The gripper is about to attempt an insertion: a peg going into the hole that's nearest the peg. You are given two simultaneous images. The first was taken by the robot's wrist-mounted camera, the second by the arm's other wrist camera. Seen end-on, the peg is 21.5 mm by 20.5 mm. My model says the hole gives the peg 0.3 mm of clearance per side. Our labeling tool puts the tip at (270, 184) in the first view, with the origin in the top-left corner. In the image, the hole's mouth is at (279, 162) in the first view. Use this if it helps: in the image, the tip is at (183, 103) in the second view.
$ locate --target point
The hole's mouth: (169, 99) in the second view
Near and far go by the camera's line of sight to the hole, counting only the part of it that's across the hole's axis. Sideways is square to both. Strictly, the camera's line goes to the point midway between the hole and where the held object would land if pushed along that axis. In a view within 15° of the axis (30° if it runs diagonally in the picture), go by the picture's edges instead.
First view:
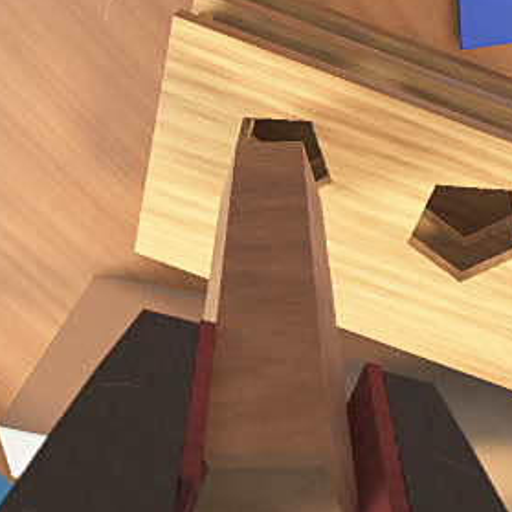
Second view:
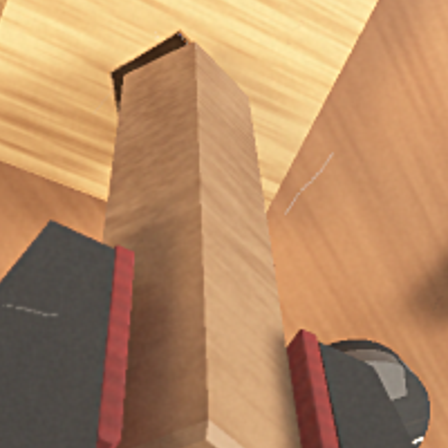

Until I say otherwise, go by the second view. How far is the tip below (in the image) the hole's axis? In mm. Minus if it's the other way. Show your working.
Tip at (183, 103), hole at (169, 99)
Gap along the axis ≈ 7.1 mm
Pushed straight in, it lands at (173, 92)
Its miss has a component of 6.3 px toward the top of the picture
Scale that way ≈ 5.59 px/mm
Offset = 6.3 / 5.59 = 1.1 mm
=> -1.1
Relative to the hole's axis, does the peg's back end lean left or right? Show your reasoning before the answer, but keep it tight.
Tip at (183, 103)
50 mm back along its center line: (183, 249)
If it were straight, that would be at (280, 206)
The difference has a component of 91.6 px left
At about 7.38 px/mm, that's 91.6 / 7.38 = 12.4 mm
Its back end leans asin(12.4 / 50) = 14° that way, so its tip points right
=> Left
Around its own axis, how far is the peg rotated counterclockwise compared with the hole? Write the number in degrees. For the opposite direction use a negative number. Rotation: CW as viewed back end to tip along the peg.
-1
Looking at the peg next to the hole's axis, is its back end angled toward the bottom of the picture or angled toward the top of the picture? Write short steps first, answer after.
Tip at (183, 103)
50 mm back along its center line: (183, 249)
If it were straight, that would be at (280, 206)
The difference has a component of 38.5 px toward the bottom of the picture
At about 7.15 px/mm, that's 38.5 / 7.15 = 5.4 mm
Its back end leans asin(5.4 / 50) = 6° that way, so its tip points toward the top of the picture
=> Down
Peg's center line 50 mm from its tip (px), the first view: (269, 301)
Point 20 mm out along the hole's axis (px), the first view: (256, 211)
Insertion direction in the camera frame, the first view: [0.22, -0.70, 0.68]
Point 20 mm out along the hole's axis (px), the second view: (199, 131)
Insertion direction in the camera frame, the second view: [-0.25, -0.49, 0.83]
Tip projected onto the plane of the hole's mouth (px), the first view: (277, 167)
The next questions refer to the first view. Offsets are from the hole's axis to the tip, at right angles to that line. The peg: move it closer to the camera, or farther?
Closer
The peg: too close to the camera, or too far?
Too far
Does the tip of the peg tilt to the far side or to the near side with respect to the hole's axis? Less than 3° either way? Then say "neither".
Far side
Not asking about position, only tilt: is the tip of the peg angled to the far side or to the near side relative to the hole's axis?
Far side
